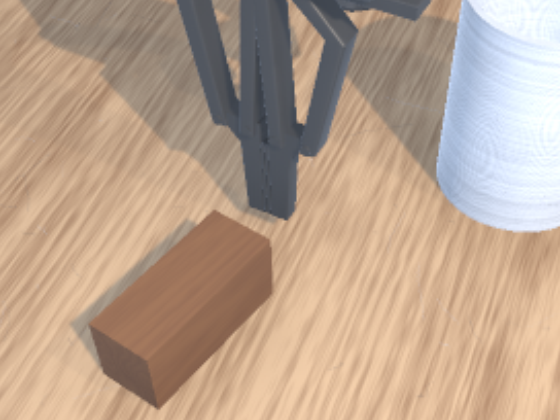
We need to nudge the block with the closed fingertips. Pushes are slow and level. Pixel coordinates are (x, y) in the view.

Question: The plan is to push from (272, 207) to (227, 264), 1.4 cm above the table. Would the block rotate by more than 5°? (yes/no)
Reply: no
